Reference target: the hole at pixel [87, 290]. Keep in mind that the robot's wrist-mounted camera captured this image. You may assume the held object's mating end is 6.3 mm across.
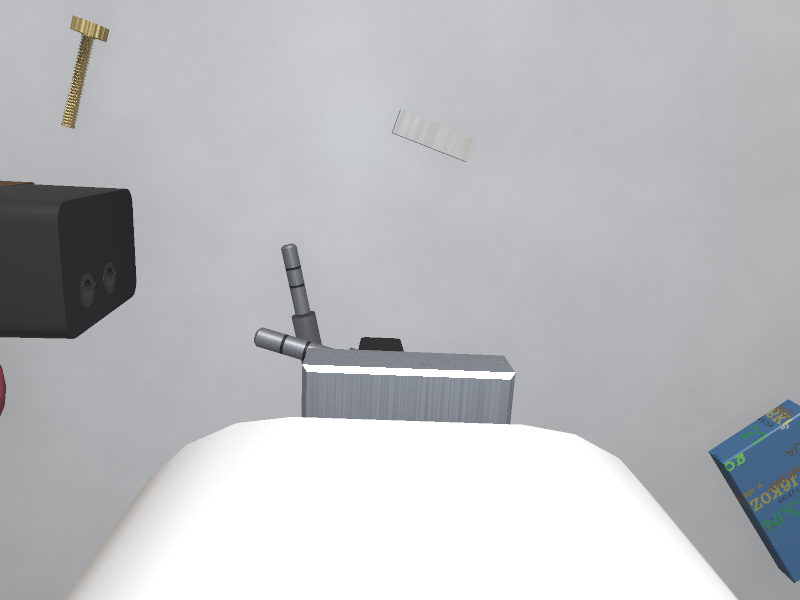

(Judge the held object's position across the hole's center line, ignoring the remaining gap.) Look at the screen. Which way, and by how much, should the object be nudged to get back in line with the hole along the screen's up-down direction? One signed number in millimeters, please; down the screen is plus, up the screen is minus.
-13.3 mm
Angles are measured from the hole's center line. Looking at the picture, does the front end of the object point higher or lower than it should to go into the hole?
higher
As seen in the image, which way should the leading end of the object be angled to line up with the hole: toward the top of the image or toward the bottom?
bottom
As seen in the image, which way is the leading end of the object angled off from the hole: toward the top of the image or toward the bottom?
top
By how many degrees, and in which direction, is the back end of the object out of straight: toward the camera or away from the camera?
11.5°, toward the camera
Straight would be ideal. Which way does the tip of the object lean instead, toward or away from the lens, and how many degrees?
Away from the lens, 11.5°
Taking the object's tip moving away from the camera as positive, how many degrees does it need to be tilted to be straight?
-11.5°
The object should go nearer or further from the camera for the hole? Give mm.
Further, 12.7 mm.
